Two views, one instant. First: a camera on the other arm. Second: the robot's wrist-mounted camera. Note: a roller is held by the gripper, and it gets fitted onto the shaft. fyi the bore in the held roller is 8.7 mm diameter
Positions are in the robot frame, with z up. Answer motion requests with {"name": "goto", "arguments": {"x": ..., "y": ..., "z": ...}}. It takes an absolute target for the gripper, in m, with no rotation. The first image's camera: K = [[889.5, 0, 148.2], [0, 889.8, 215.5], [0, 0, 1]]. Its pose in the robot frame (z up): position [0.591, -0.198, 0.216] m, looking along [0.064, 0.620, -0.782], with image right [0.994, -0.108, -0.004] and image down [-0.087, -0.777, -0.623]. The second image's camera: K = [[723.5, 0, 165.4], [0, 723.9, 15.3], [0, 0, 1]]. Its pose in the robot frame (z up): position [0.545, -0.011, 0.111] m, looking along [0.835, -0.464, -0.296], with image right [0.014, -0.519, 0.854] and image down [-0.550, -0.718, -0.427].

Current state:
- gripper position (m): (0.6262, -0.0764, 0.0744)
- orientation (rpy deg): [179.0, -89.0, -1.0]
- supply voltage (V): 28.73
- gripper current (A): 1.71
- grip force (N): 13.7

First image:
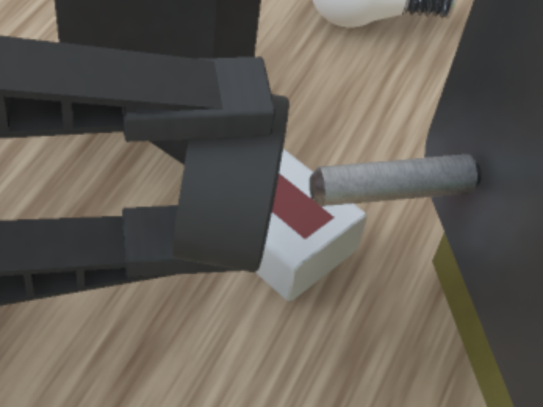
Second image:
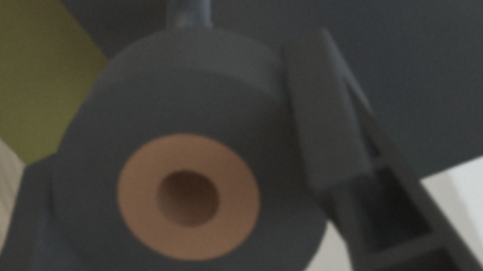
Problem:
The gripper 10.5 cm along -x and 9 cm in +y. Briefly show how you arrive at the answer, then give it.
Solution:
Now at (0.6262, -0.0764, 0.0744)
Move by (-0.1050, 0.0900, 0.0000)
x: 0.6262 - 0.1050 = 0.5212
y: -0.0764 + 0.0900 = 0.0136
z: 0.0744 + 0.0000 = 0.0744
=> {"name": "goto", "arguments": {"x": 0.5212, "y": 0.0136, "z": 0.0744}}

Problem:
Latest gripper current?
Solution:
1.71 A
